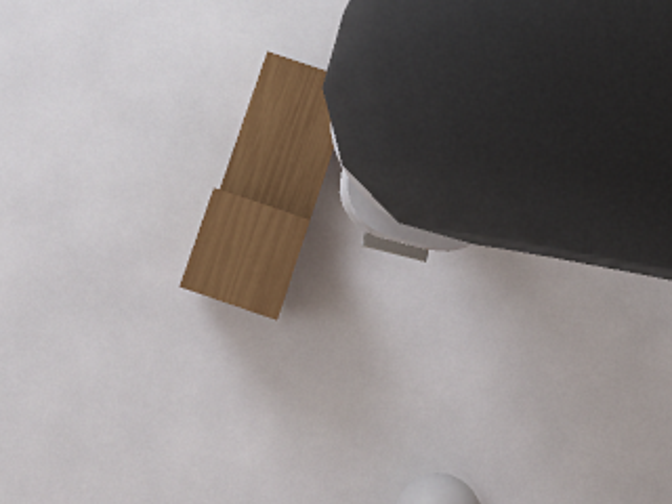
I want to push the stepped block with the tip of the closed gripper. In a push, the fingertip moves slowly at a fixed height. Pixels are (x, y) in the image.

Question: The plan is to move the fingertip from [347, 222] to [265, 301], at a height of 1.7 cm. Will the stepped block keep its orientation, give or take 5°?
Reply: No.
